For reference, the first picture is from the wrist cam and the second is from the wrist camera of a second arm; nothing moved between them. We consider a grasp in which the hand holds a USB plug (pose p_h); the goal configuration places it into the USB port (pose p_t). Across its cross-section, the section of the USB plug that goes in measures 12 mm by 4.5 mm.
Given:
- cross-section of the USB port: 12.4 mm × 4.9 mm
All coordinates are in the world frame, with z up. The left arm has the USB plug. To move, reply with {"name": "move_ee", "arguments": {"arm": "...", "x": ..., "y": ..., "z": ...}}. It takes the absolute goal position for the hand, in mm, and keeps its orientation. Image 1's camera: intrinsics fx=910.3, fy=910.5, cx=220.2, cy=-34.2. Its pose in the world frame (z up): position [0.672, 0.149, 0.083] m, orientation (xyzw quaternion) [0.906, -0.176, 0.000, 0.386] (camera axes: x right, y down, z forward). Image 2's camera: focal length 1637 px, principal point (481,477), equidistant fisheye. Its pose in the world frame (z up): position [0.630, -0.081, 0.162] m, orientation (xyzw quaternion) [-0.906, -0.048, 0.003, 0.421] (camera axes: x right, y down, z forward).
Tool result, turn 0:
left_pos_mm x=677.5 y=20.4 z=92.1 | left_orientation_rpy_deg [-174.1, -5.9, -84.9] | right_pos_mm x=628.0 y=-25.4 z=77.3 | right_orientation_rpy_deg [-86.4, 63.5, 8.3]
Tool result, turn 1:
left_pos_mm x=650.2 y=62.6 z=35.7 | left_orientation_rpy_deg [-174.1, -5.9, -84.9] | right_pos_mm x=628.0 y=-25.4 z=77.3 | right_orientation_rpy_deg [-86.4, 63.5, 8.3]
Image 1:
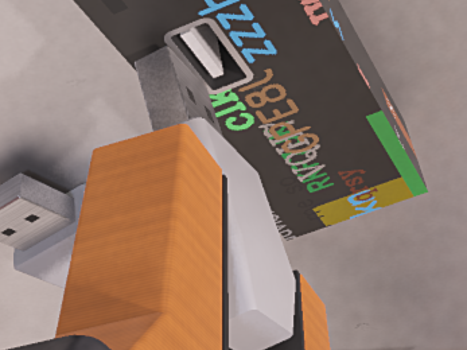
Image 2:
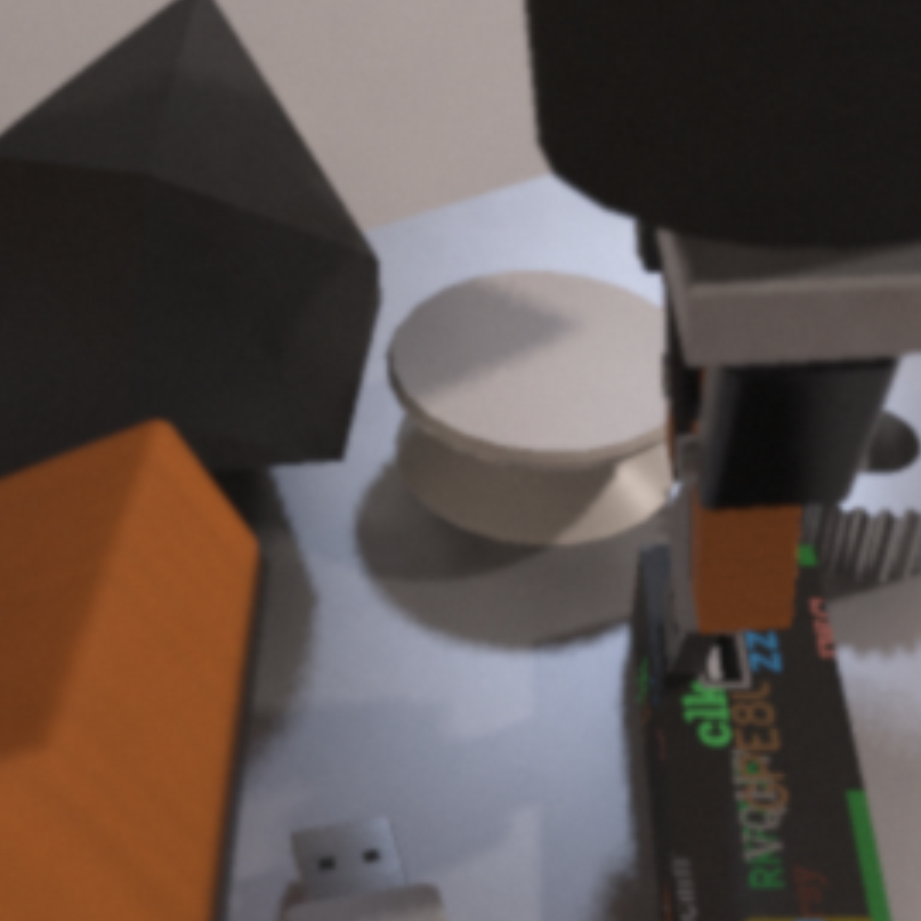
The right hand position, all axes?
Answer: x=628.0 y=-25.4 z=77.3

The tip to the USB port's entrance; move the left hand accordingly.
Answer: {"name": "move_ee", "arguments": {"arm": "left", "x": 655.2, "y": 62.3, "z": 34.7}}

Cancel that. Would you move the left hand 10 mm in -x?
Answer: {"name": "move_ee", "arguments": {"arm": "left", "x": 640.2, "y": 62.6, "z": 35.7}}
